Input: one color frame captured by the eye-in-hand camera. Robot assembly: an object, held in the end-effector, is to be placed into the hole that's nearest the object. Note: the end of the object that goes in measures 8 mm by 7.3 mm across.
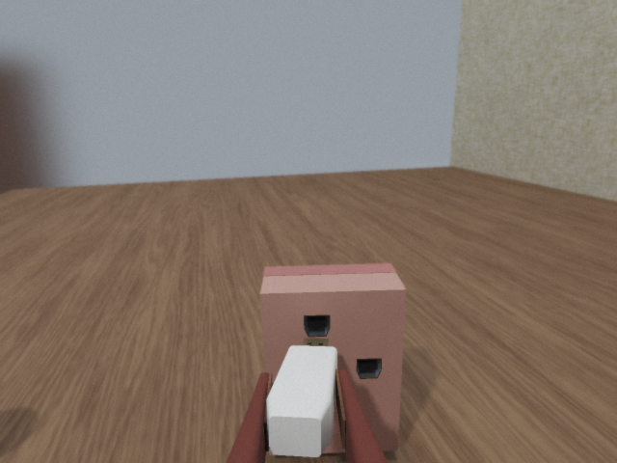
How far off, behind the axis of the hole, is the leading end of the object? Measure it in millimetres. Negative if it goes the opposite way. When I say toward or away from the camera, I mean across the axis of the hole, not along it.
3.8
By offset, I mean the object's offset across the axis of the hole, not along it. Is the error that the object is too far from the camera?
Yes
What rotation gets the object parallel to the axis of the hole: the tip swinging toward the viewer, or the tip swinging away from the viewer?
toward
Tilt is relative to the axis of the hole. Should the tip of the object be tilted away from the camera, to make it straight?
No
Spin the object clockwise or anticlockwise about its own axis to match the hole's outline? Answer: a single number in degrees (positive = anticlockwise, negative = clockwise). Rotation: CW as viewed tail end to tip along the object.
0
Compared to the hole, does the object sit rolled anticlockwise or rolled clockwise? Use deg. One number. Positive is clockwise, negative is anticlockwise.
0
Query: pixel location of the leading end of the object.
(316,349)
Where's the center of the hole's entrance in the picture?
(317,326)
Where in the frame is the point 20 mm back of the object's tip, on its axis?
(310,375)
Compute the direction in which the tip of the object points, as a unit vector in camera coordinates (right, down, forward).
[0.11, -0.07, 0.99]
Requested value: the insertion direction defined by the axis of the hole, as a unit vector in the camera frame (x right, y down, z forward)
[-0.03, -0.28, 0.96]
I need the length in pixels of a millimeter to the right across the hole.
3.0
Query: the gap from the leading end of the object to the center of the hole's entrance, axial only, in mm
8.0 mm
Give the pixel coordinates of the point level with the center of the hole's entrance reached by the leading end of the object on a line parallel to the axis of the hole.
(315,336)
